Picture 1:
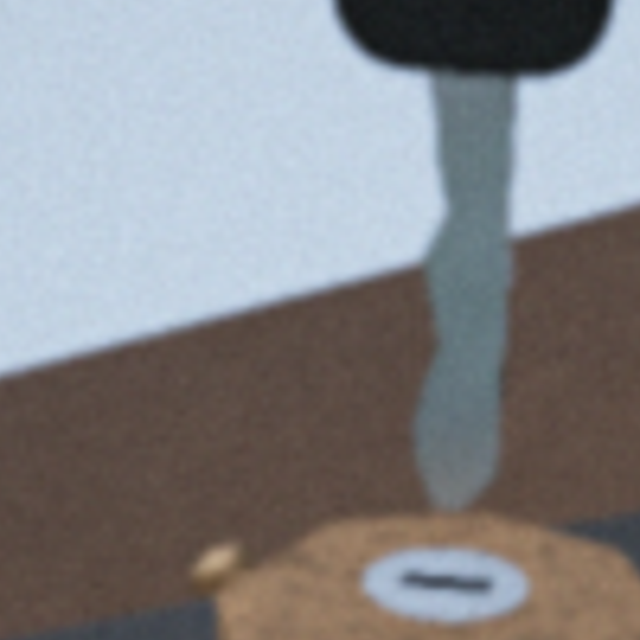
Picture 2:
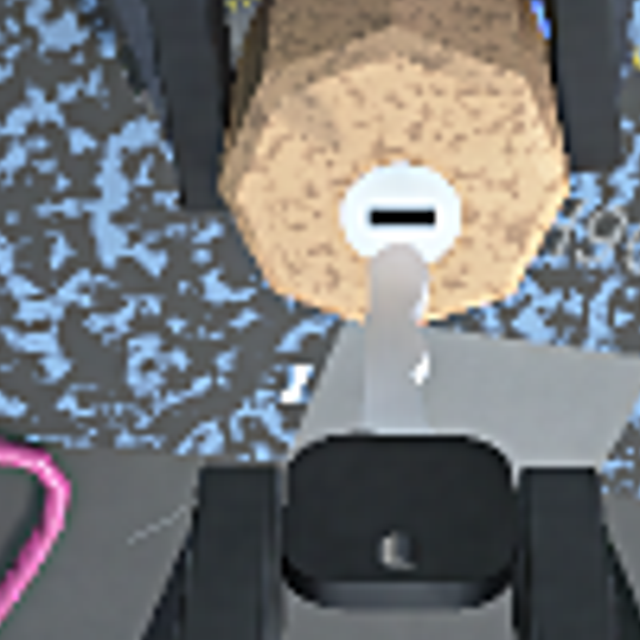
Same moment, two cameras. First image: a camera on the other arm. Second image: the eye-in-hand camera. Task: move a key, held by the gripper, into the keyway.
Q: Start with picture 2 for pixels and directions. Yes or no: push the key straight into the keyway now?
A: Yes. It's lined up and straight, so slide it straight in.
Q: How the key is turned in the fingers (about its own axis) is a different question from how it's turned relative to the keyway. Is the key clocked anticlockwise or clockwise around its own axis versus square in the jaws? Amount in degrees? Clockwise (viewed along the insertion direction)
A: Unclear from this view: somewhere between 16.0° clockwise and 12.0° anticlockwise. A closer look or another angle would help.
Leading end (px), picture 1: [449, 505]
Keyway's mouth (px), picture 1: [446, 583]
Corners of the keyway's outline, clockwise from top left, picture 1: [402, 573], [493, 581], [490, 594], [398, 585]
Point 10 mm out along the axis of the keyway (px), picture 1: [451, 465]
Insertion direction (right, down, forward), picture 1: [-0.04, 0.92, 0.39]
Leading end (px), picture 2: [401, 250]
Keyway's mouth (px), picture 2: [402, 216]
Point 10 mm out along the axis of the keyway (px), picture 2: [401, 267]
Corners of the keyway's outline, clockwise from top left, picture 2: [368, 206], [436, 207], [435, 226], [368, 225]
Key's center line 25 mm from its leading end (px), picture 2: [400, 393]
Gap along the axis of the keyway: 6.7 mm
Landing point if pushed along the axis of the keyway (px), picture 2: [402, 216]
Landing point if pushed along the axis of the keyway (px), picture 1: [446, 583]
